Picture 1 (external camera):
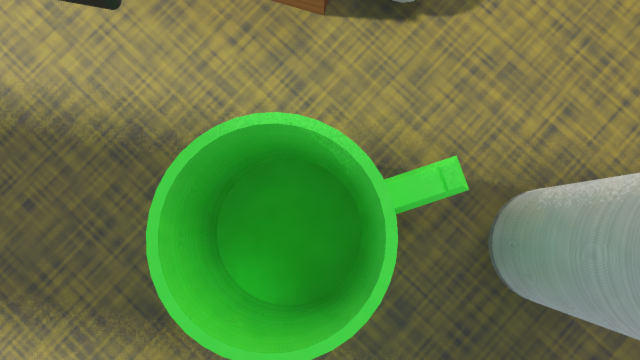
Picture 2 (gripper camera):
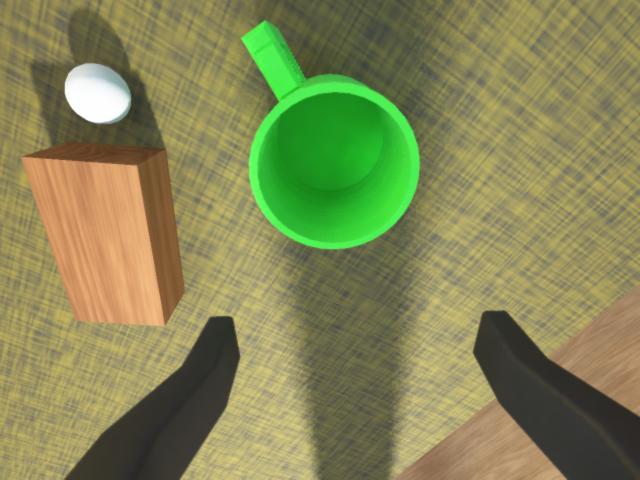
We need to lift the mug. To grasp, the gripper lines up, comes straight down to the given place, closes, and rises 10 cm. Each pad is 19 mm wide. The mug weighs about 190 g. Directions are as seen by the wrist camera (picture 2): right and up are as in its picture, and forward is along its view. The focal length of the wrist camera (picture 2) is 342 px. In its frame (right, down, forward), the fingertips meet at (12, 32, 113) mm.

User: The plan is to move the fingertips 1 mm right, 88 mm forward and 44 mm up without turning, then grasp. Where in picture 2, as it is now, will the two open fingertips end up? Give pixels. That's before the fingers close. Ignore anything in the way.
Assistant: (274, 220) and (409, 216)

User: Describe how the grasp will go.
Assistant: It slips out as the fingers close.
